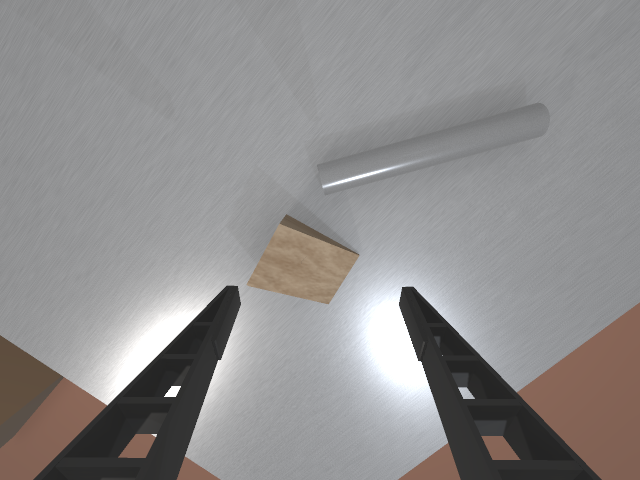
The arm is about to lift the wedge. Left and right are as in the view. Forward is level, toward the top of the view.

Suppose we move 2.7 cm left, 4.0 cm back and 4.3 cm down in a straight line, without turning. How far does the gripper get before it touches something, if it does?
All the way
